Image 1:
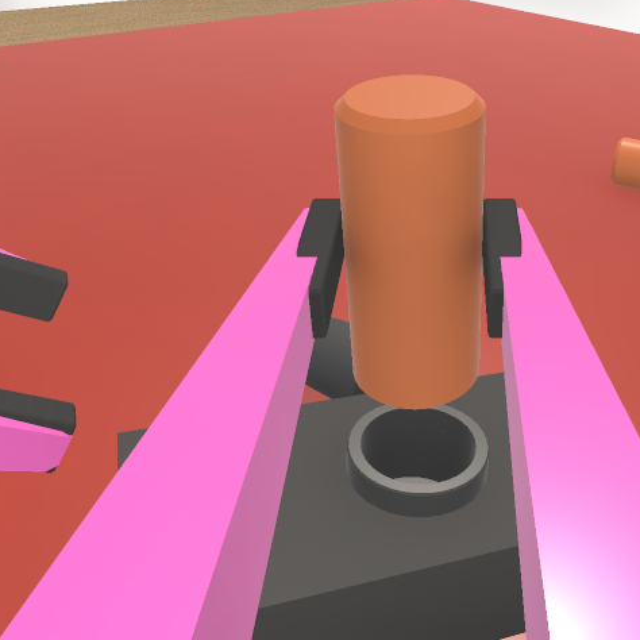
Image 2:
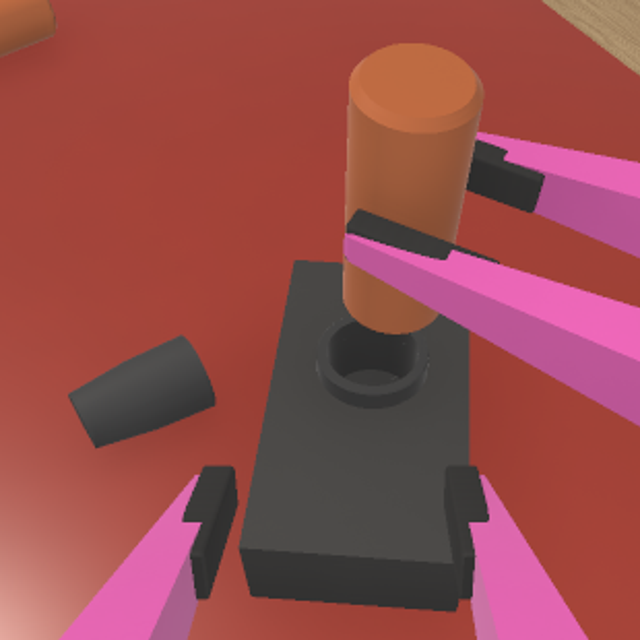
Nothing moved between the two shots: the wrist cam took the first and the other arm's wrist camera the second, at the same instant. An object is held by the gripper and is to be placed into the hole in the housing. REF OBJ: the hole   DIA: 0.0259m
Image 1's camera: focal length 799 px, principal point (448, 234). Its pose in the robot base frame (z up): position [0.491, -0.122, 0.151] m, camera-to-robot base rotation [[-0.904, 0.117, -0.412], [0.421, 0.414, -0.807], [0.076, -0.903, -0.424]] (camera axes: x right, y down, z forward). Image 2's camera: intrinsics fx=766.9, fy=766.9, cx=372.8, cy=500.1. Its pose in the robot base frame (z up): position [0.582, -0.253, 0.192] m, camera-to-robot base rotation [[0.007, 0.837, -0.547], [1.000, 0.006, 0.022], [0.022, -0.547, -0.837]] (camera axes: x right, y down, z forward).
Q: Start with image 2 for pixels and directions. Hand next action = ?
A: Swing the object's top 2 degrees left and 6 degrees away from the camera, pivoting on its leading end. Move the object 4.7 mm left and 3.6 mm away from the camera. Then slide it straight in.
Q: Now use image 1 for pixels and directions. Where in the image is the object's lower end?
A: (416, 372)
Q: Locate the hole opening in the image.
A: (418, 443)
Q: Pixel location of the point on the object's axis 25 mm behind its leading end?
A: (414, 268)
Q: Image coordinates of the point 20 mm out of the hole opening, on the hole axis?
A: (424, 368)
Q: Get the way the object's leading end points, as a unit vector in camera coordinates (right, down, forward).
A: [0.00, 0.87, 0.49]
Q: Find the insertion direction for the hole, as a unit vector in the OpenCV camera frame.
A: [-0.08, 0.90, 0.42]
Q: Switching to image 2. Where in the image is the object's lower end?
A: (392, 299)
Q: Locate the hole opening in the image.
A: (372, 351)
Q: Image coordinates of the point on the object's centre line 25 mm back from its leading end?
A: (401, 222)
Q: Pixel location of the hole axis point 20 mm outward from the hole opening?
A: (374, 296)
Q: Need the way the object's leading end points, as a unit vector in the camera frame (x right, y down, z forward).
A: [-0.06, 0.46, 0.89]
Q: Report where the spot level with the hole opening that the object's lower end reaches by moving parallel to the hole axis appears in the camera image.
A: (389, 361)
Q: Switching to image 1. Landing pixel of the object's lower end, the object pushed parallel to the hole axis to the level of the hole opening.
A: (410, 460)
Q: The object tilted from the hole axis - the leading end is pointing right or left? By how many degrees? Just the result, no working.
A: 4 degrees right
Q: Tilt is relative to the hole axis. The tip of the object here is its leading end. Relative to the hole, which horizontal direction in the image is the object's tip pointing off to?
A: Right
